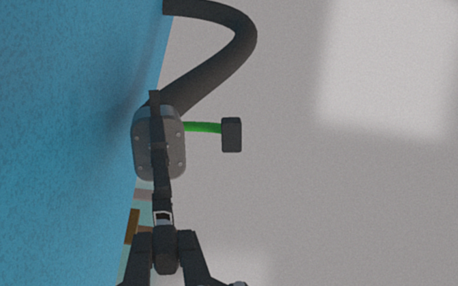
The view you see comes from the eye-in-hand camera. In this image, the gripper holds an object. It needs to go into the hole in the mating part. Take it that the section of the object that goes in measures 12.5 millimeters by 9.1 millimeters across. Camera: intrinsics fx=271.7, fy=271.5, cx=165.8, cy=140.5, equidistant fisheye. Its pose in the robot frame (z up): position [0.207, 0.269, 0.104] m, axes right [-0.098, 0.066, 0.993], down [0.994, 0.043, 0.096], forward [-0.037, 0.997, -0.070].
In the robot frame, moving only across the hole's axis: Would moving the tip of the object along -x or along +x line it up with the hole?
+x

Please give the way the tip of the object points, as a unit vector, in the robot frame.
[-0.26, 0.96, -0.12]

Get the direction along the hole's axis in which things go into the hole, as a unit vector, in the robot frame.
[-0.36, 0.92, -0.16]

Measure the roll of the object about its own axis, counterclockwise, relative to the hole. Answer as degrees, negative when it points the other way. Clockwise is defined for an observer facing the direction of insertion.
-2

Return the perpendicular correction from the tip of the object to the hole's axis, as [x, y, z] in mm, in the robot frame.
[4.2, 1.7, 0.4]

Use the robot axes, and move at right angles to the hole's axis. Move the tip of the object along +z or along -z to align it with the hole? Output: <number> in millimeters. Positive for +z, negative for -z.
+0.4

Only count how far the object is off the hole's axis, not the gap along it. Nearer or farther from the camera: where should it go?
farther

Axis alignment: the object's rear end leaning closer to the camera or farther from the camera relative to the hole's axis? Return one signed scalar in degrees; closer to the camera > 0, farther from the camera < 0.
+7

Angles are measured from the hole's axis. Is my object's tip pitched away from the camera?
Yes.
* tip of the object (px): [164, 227]
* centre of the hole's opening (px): [163, 220]
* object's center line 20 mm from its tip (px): [165, 246]
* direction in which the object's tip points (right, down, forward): [-0.03, -0.23, 0.97]
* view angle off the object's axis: 32°
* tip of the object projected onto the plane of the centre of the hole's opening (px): [163, 214]
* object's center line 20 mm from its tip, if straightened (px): [166, 249]
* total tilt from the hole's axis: 7°
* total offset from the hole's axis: 4.5 mm
